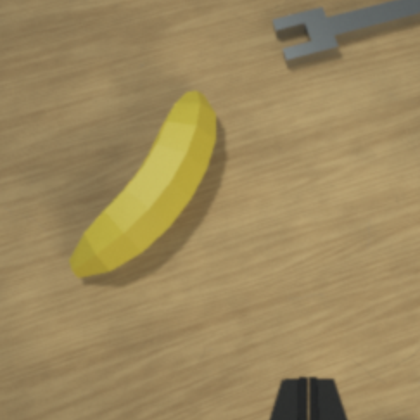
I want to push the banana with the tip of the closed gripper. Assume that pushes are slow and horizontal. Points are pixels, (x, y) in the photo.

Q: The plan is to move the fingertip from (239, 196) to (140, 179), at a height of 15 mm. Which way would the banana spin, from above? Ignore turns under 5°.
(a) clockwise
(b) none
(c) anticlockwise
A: b
